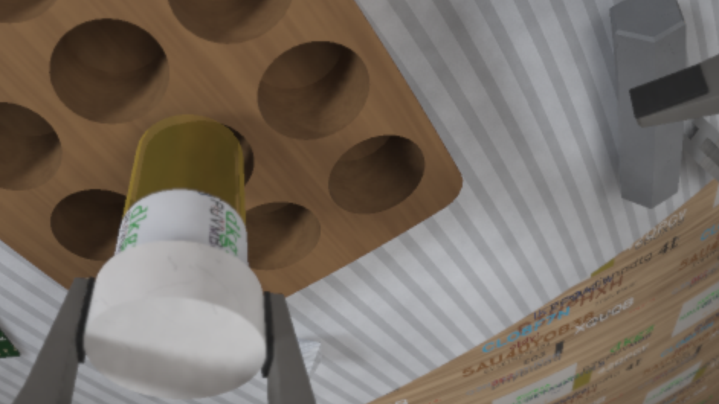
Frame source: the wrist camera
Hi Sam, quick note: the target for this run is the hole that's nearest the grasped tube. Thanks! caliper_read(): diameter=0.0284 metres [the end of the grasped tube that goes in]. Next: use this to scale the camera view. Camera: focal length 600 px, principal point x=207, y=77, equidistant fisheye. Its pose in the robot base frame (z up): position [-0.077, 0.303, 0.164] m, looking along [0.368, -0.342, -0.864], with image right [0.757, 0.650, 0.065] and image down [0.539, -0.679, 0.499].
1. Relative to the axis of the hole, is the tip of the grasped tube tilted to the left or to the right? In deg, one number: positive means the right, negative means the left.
5.0

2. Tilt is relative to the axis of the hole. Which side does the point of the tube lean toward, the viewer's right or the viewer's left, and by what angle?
The viewer's right, 5.0°

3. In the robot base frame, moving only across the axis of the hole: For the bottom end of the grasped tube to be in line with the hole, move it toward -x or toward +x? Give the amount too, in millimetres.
+x, 7.3 mm

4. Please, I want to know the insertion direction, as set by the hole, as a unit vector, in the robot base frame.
[0.00, 0.00, -1.00]

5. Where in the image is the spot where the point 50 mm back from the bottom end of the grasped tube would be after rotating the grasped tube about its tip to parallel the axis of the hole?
x=200, y=305

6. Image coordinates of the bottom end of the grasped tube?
x=189, y=157

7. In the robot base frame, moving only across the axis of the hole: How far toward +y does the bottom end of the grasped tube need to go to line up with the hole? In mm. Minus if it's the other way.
-4.0

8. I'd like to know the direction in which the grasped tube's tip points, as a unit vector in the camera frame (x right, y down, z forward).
[0.02, -0.48, 0.88]

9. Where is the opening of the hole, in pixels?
x=199, y=165

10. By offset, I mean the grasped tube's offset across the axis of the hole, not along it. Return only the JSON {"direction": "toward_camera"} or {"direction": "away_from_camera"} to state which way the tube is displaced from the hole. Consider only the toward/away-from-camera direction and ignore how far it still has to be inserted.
{"direction": "toward_camera"}

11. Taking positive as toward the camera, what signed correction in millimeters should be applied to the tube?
-7.9 mm

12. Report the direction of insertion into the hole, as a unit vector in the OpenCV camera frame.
[-0.07, -0.50, 0.86]

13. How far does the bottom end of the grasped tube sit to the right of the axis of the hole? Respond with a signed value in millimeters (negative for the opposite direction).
-2.6

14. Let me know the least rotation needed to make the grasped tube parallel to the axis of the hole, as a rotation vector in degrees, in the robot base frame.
[-2, 5, 0]

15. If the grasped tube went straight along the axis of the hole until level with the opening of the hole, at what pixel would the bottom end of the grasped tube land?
x=188, y=144

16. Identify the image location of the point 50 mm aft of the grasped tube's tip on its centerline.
x=178, y=302

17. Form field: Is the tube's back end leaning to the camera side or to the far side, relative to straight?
The back end leans 1.6° to the camera side.

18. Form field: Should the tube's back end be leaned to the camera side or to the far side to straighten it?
The back end should be leaned 1.6° to the far side.

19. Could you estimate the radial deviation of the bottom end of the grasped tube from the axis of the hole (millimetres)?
8.4 mm
